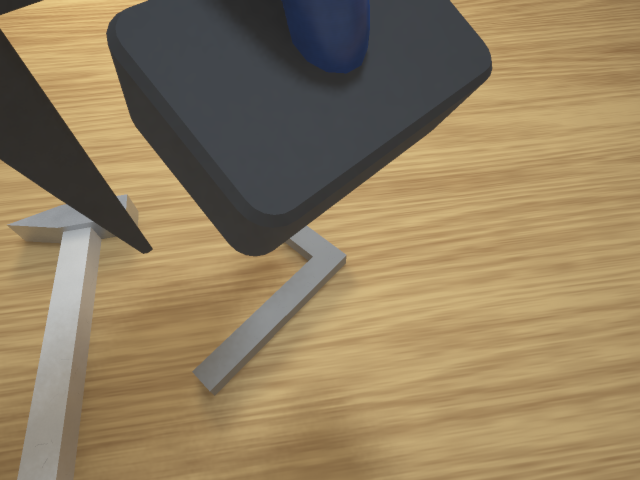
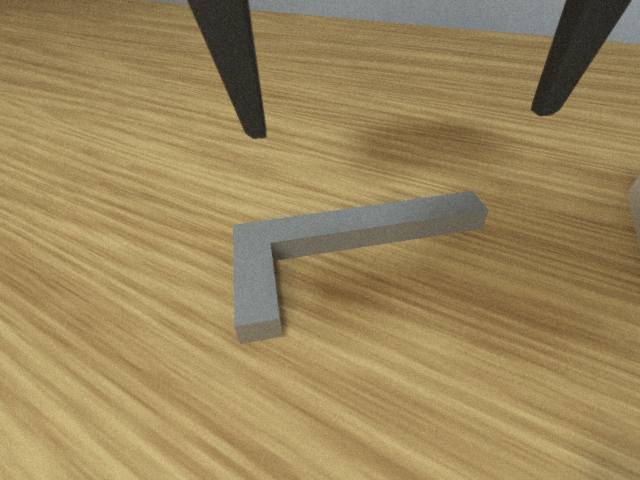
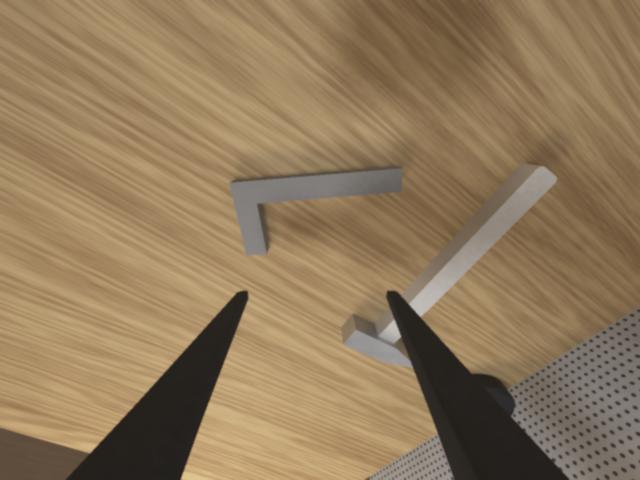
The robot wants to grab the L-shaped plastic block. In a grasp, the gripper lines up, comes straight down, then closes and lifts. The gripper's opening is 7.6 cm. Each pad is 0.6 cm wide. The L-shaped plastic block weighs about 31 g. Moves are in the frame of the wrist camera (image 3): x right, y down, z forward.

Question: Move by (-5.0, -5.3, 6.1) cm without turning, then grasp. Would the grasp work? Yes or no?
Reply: Yes

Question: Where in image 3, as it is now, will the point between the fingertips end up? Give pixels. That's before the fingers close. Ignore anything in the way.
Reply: (256, 211)

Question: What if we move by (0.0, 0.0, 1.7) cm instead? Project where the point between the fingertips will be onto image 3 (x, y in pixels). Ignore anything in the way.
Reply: (317, 288)

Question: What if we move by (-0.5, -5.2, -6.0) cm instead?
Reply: (297, 166)

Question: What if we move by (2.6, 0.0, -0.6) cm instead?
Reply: (366, 296)

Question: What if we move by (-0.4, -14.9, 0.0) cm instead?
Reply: (309, 23)

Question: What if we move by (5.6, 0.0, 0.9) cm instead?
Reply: (413, 290)

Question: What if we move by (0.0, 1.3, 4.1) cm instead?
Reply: (318, 299)

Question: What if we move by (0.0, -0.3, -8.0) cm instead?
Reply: (313, 362)
